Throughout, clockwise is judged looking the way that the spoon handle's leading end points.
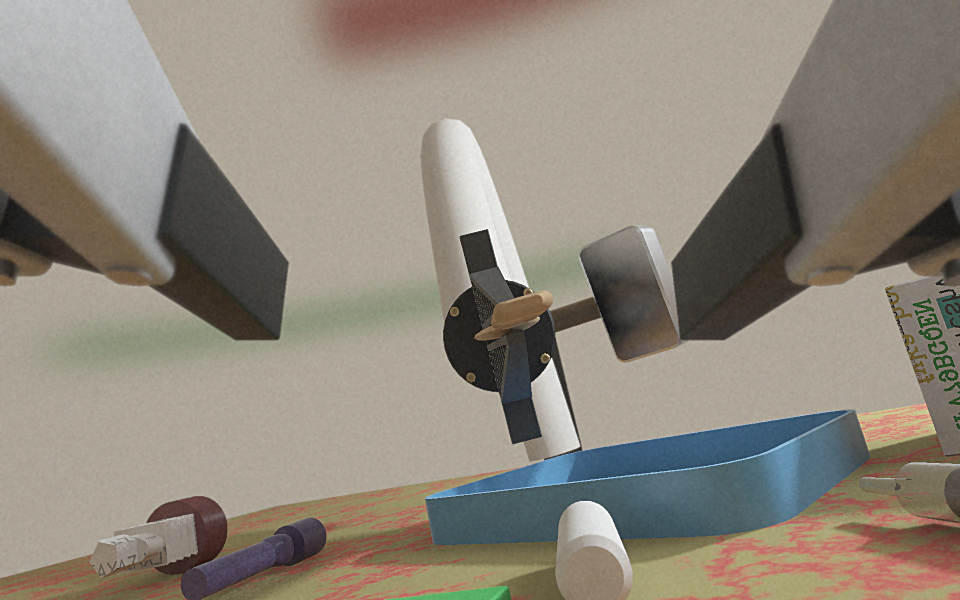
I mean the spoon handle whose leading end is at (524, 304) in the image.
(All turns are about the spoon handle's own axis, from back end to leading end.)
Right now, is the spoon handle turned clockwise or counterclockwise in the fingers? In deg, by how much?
Clockwise, 2.4°
